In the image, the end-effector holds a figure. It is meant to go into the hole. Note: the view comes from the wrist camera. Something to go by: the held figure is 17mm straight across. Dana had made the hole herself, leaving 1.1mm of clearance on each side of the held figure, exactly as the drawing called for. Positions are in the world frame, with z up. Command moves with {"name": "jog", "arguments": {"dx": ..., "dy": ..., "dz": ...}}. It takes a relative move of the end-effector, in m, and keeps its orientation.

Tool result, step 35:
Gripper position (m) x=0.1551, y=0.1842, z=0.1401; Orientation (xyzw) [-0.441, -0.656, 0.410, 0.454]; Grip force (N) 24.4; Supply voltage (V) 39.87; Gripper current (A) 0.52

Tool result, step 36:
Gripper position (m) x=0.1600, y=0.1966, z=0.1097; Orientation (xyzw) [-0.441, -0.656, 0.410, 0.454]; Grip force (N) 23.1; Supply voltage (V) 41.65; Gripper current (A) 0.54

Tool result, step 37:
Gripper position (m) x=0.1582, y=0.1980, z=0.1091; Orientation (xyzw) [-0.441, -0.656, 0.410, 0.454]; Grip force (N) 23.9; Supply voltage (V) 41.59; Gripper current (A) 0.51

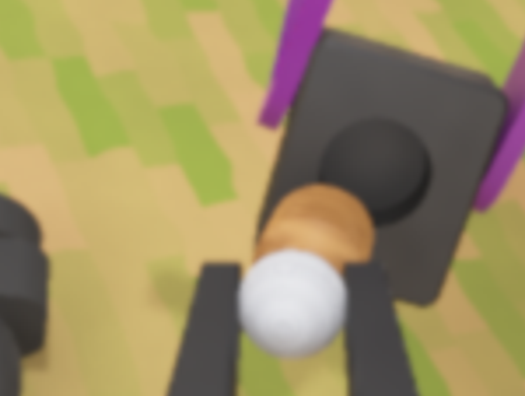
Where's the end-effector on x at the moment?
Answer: 0.1582 m
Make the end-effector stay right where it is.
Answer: {"name": "jog", "arguments": {"dx": 0.0000, "dy": 0.0000, "dz": 0.0000}}
